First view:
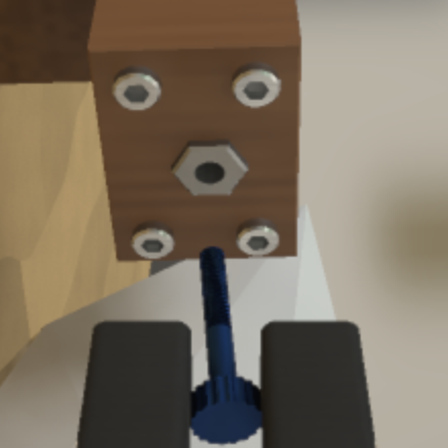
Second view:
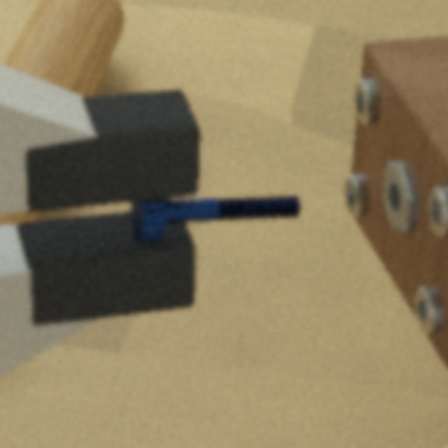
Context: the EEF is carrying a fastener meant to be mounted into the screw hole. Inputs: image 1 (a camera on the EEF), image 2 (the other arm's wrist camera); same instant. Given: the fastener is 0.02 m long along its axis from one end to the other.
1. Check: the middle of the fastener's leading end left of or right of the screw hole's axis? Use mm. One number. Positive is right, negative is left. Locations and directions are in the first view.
0
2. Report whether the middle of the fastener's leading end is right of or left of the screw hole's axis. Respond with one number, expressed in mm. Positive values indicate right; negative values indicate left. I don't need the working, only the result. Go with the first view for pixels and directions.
0
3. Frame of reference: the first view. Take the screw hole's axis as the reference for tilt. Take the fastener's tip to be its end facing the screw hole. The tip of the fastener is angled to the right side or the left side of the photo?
It is angled to the left side.
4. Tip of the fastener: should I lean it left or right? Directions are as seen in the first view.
Right.
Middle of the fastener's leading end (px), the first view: [211, 254]
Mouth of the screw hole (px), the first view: [209, 173]
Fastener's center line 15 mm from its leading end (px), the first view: [222, 372]
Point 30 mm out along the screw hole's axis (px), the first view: [208, 395]
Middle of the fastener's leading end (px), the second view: [297, 206]
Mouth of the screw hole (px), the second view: [394, 197]
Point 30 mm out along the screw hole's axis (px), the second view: [162, 224]
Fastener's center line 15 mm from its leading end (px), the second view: [180, 211]
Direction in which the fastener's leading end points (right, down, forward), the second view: [0.95, -0.07, 0.29]
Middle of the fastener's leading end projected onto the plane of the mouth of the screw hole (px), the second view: [394, 195]
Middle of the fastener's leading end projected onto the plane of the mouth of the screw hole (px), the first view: [211, 172]
